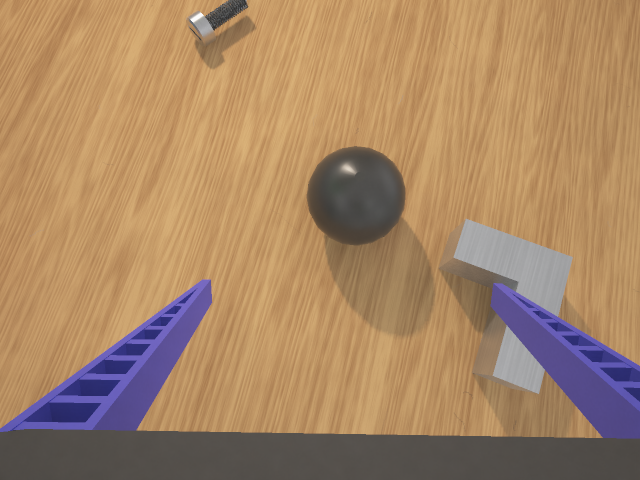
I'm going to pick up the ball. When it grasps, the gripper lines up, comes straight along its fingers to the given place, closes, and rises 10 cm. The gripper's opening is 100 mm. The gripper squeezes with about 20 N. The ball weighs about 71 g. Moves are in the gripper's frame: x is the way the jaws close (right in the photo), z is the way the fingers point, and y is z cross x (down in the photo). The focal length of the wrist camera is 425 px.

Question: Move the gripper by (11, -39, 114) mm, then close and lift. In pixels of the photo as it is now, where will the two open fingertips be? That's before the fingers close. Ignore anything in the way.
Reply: (275, 157) and (445, 158)

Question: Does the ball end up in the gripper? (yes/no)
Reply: no

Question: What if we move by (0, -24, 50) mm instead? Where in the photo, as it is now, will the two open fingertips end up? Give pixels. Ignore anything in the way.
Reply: (236, 200) and (456, 203)

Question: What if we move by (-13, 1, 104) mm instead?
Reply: (234, 225) and (402, 227)
